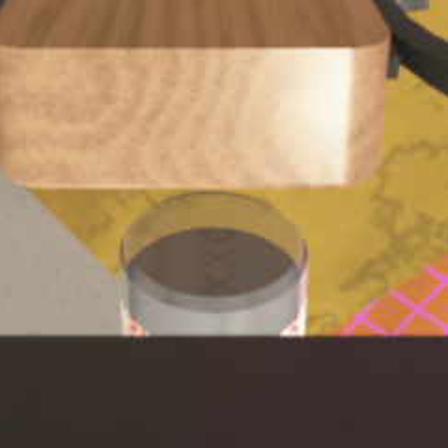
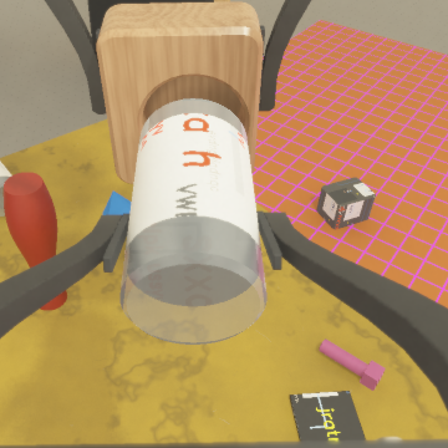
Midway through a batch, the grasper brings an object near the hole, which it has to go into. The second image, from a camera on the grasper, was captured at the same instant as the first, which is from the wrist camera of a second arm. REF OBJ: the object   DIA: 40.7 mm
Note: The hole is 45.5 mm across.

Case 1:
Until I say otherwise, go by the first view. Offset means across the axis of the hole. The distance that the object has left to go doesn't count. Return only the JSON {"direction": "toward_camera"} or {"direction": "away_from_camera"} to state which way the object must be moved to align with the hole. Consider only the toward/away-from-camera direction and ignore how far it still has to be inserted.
{"direction": "away_from_camera"}

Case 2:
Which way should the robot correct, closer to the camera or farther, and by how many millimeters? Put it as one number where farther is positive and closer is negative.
+13.0 mm

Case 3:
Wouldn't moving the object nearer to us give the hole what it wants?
No
